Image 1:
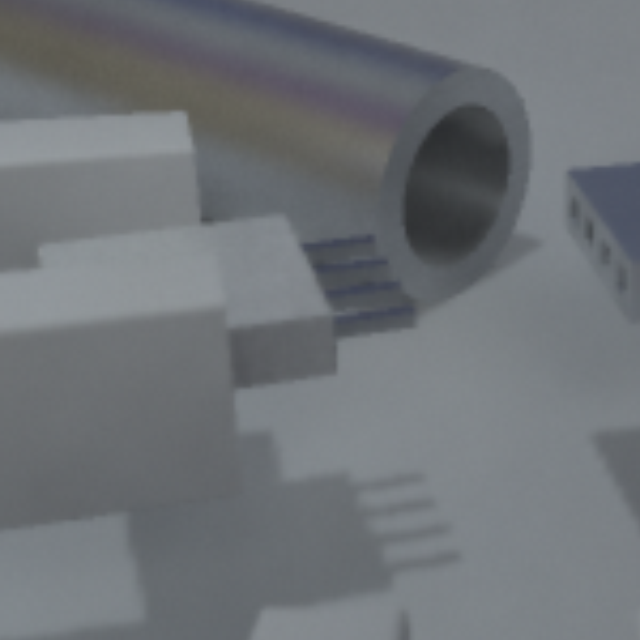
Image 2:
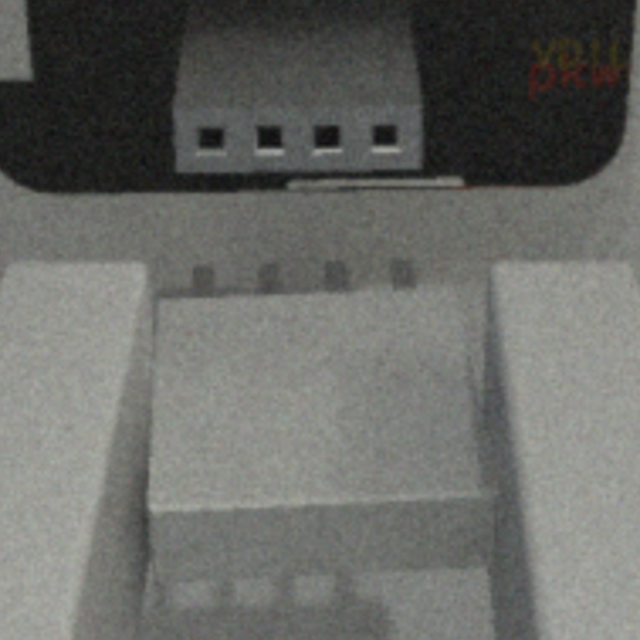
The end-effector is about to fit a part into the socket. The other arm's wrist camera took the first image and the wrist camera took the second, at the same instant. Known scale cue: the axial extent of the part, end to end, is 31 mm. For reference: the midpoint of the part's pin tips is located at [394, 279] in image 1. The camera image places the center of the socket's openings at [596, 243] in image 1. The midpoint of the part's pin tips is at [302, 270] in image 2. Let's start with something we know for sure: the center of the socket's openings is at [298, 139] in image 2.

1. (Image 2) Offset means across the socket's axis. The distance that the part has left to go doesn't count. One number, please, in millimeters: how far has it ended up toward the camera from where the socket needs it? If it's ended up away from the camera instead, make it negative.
-1.2 mm
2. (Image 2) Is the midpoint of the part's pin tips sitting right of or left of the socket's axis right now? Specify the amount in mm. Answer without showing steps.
right, 0.3 mm
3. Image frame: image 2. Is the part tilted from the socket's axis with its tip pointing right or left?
left
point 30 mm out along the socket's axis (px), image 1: [287, 278]
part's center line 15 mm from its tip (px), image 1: [235, 301]
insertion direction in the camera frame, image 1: [0.96, -0.14, 0.24]
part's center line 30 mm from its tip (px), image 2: [324, 525]
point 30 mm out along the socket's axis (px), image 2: [298, 329]
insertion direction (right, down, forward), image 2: [-0.03, -0.47, 0.88]
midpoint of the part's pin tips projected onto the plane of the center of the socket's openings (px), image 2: [301, 151]
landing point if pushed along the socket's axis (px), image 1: [597, 256]
